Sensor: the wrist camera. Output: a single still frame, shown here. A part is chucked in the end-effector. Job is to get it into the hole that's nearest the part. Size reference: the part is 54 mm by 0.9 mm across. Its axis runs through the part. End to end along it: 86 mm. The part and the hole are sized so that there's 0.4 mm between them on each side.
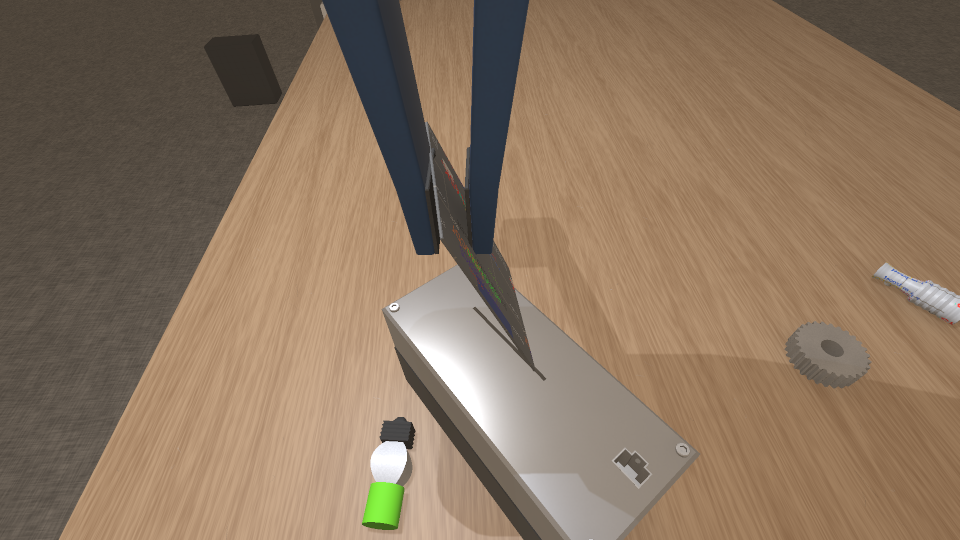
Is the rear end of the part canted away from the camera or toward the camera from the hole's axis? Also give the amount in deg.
6° toward
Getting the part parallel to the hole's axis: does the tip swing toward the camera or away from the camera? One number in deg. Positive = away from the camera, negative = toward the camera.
-6
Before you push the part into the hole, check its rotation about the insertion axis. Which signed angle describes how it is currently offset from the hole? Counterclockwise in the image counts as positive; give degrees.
-30°
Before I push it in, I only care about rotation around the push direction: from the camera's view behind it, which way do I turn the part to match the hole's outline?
Counterclockwise
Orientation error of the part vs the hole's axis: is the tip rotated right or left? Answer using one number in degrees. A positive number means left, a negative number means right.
-18
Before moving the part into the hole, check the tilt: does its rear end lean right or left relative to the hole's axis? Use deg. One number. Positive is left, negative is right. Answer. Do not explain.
18
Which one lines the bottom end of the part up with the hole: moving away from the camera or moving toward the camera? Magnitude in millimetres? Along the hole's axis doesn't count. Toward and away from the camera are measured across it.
6.3 mm away
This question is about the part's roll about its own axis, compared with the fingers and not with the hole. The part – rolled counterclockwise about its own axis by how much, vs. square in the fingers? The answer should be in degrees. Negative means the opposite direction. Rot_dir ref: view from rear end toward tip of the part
10
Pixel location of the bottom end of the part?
(520, 315)
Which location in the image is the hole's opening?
(507, 341)
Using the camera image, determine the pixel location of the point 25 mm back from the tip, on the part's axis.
(501, 285)
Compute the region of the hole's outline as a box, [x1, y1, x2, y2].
[473, 307, 545, 380]
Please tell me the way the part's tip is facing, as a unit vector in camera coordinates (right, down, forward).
[0.36, 0.56, 0.75]
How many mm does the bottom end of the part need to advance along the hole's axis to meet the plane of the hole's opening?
30.9 mm
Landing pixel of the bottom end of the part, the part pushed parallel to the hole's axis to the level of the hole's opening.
(518, 352)
